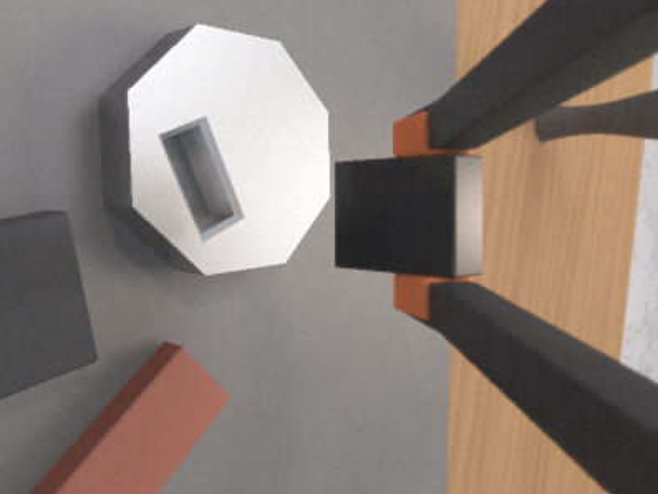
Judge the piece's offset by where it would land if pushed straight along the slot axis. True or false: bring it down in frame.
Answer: False
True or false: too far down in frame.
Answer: True
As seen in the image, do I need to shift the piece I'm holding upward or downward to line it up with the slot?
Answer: upward
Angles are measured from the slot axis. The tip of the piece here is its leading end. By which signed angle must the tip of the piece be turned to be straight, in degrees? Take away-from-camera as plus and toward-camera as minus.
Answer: -3°
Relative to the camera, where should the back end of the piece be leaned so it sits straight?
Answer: Away from the camera
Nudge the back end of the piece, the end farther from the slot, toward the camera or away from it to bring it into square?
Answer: Away from it
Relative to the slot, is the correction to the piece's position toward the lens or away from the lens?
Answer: Toward the lens
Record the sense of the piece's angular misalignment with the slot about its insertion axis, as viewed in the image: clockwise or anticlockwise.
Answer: clockwise
